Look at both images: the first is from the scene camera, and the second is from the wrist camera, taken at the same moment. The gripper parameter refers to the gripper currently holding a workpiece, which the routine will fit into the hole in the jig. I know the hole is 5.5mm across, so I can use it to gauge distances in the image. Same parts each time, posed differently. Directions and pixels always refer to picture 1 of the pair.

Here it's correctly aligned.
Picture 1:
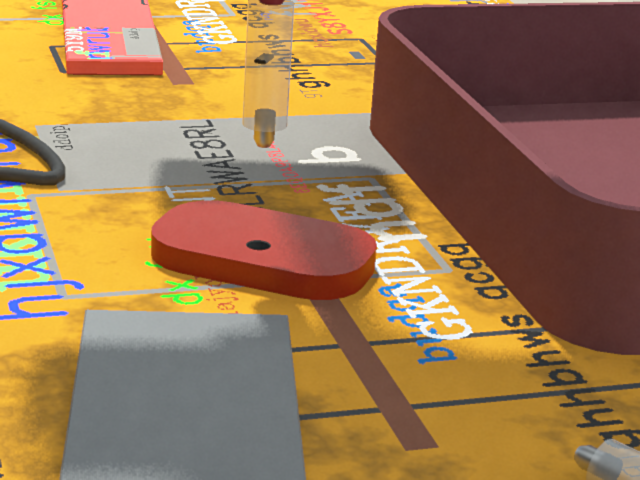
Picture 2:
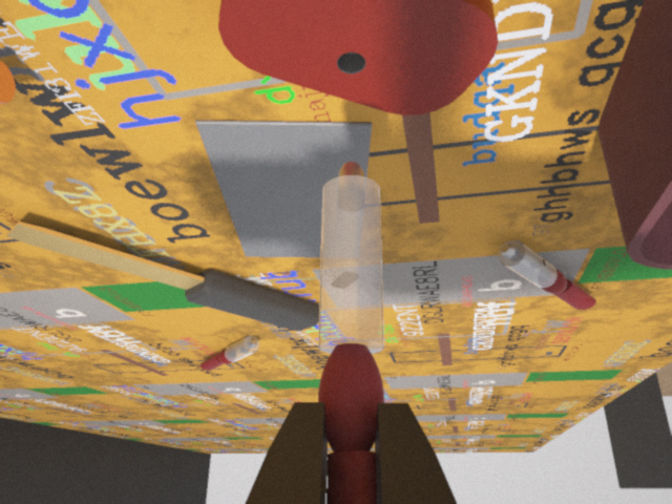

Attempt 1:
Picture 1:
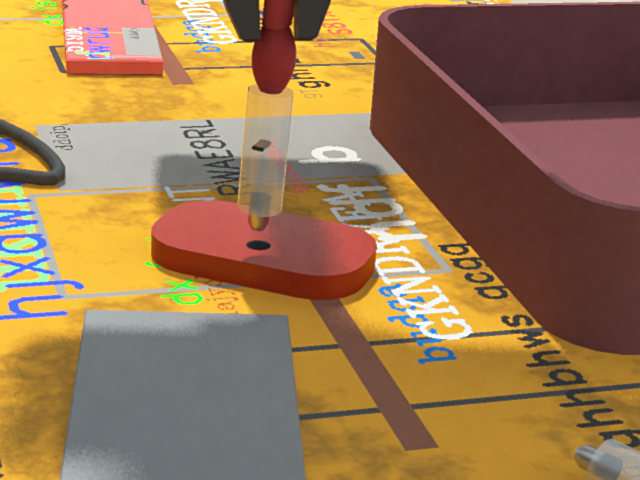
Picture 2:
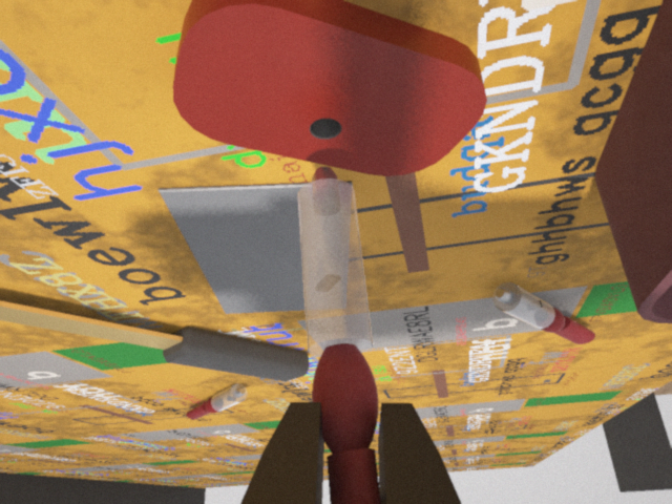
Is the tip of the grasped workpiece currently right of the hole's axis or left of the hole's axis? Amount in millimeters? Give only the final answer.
Left, 0.4 mm

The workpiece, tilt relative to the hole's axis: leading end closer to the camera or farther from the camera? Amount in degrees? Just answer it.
0 degrees

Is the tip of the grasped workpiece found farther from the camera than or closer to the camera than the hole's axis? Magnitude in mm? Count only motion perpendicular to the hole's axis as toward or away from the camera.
Closer, 4.5 mm

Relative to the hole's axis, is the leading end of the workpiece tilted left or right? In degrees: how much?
Left, 2 degrees

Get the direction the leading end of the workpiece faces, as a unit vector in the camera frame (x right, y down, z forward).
[-0.10, 0.91, 0.40]

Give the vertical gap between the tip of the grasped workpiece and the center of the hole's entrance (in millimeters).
6.2 mm

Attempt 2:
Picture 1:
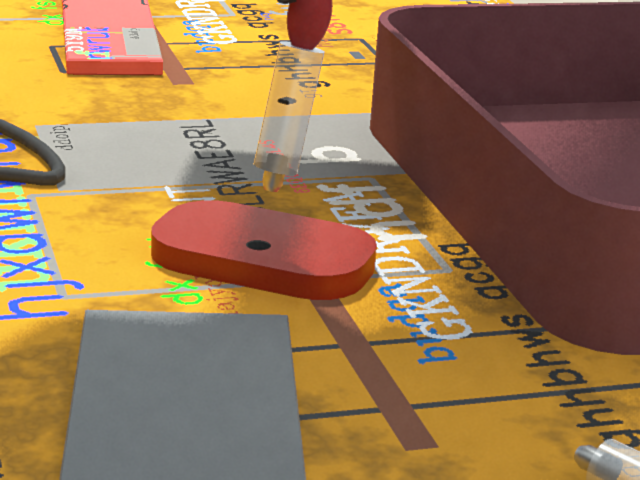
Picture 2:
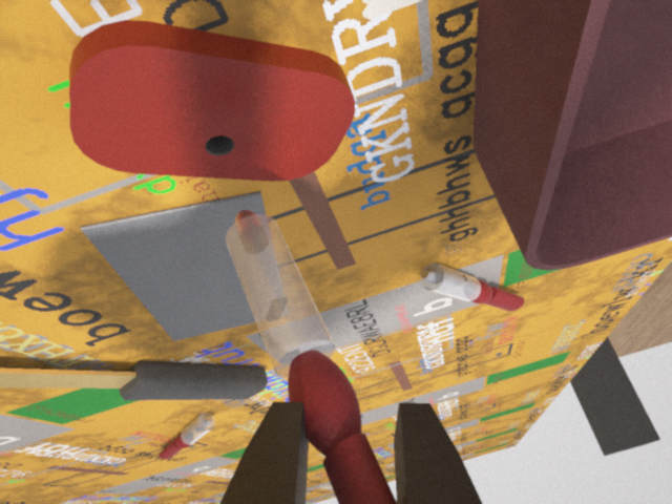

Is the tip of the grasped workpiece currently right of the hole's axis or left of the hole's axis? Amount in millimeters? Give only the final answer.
Right, 2.2 mm

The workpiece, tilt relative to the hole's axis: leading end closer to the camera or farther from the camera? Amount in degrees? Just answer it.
Closer, 10 degrees

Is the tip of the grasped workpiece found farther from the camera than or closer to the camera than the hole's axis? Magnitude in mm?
Closer, 3.4 mm

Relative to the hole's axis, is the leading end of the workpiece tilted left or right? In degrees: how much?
Left, 9 degrees

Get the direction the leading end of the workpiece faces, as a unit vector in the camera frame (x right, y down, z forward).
[-0.22, 0.95, 0.24]

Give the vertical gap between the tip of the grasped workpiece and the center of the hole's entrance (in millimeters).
15.6 mm

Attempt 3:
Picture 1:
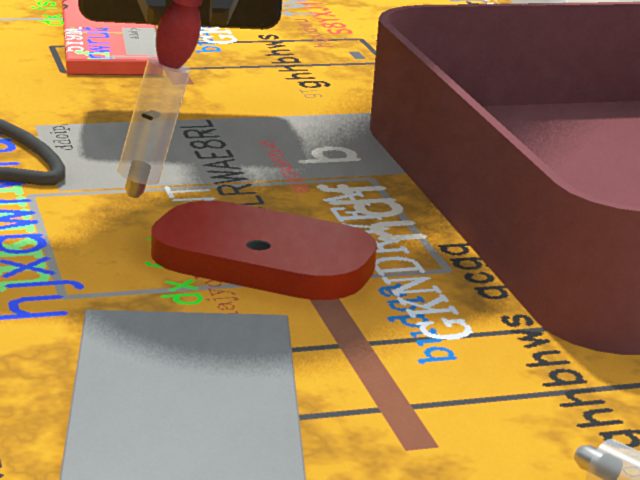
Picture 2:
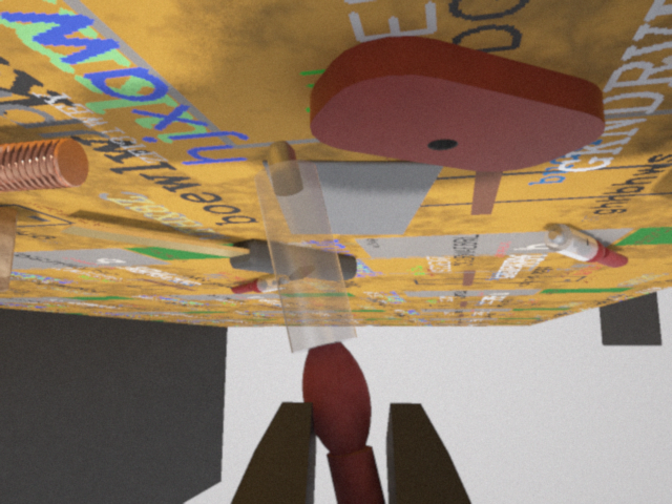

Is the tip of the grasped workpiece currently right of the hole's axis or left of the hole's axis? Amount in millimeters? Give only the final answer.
Left, 30.5 mm

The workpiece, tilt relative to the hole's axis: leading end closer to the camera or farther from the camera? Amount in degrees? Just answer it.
Closer, 3 degrees

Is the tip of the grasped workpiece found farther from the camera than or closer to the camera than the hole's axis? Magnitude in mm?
Farther, 14.0 mm

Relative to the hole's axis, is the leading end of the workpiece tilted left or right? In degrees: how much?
Left, 14 degrees

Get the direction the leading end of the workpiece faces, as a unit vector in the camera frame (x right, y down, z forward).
[-0.29, 0.90, 0.33]

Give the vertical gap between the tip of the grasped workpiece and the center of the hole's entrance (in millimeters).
5.8 mm
